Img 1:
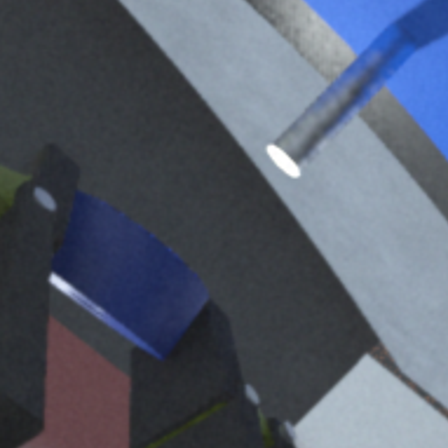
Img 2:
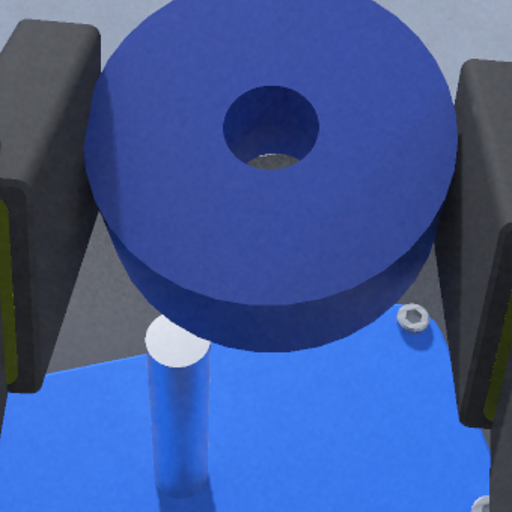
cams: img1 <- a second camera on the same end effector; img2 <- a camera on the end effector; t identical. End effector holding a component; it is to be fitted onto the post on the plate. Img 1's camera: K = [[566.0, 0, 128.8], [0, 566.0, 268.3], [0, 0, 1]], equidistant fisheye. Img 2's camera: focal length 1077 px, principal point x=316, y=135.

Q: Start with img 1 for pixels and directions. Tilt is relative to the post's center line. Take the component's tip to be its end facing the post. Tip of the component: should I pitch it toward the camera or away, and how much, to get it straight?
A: Toward, 11°
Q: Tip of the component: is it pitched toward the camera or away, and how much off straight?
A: Away, 11°
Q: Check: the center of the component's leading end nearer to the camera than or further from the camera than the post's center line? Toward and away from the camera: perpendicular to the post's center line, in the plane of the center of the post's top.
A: Nearer
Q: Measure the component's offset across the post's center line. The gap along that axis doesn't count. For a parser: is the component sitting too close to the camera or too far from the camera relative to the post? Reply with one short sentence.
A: It is too close to the camera.
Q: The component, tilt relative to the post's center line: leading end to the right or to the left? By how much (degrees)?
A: Left, 9 deg
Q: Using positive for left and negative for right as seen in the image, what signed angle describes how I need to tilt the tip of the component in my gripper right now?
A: -9°
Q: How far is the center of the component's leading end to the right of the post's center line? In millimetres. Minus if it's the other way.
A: -11.2
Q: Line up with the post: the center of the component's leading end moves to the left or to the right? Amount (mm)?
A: Right, 11.2 mm
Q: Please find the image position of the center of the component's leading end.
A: x=133, y=244
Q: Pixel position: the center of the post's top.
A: x=283, y=161
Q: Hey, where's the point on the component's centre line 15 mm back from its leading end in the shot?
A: x=93, y=297
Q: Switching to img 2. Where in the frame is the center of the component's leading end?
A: x=274, y=191
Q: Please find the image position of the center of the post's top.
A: x=178, y=338
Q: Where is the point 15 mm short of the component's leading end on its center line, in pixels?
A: x=271, y=135
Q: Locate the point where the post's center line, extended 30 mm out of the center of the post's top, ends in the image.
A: x=175, y=220
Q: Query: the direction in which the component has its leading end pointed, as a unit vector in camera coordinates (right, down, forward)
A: [-0.01, 0.47, 0.88]
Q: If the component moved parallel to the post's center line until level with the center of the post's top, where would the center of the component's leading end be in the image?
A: x=260, y=351
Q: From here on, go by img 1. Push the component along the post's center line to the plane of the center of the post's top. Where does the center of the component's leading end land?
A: x=254, y=122
